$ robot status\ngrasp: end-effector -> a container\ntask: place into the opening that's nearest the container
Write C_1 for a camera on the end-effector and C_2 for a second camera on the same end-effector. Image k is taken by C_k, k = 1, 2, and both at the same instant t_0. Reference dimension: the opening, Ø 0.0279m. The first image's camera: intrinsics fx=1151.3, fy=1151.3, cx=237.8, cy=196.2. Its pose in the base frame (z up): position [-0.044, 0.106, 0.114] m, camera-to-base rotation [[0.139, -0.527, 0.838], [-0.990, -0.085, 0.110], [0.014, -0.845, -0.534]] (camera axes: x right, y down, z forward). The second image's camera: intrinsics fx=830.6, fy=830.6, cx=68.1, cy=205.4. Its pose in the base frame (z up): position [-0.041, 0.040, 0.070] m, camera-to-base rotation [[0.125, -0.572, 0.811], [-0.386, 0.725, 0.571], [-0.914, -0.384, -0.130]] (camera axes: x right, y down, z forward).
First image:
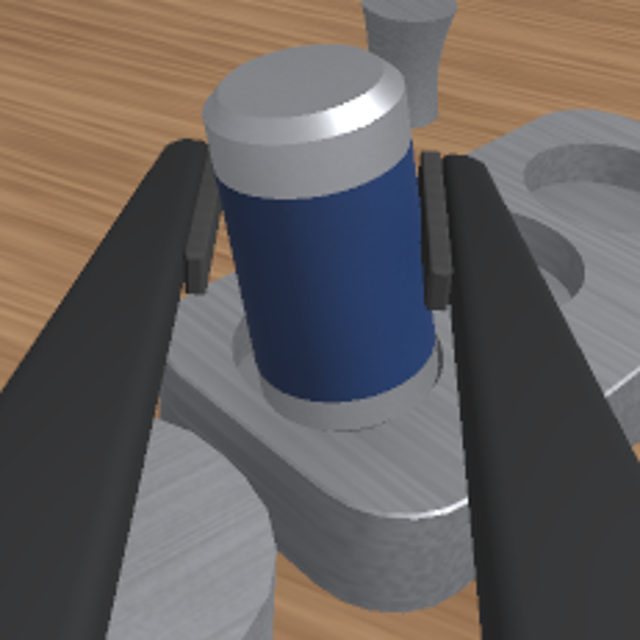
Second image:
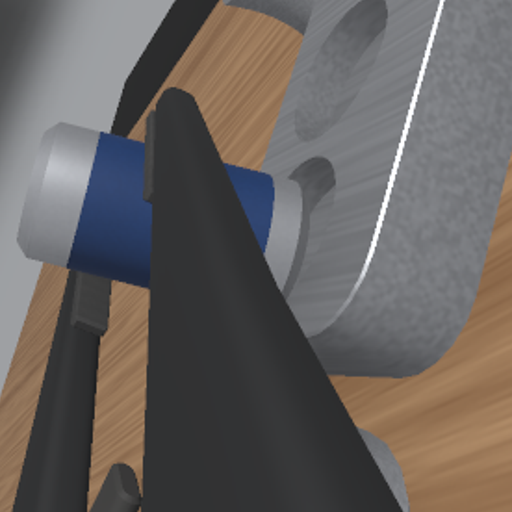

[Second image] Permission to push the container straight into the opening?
No. Swing the container's rear end 9° up in the image and 7° towards the camera, pivoting on its leading end. Move the container 2.7 mm up in the image and 8.6 mm away from the camera. Then guide it straight in.
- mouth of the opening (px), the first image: (337, 347)
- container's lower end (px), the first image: (350, 382)
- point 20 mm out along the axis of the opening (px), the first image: (346, 221)
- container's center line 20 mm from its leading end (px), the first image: (328, 248)
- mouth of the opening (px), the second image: (286, 232)
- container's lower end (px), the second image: (288, 251)
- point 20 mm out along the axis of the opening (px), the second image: (180, 186)
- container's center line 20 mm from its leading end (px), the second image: (165, 220)
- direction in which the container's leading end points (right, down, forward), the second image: [0.97, 0.25, 0.00]
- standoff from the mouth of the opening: 1.9 mm
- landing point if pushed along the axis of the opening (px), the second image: (299, 256)
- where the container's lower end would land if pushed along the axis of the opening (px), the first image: (349, 393)
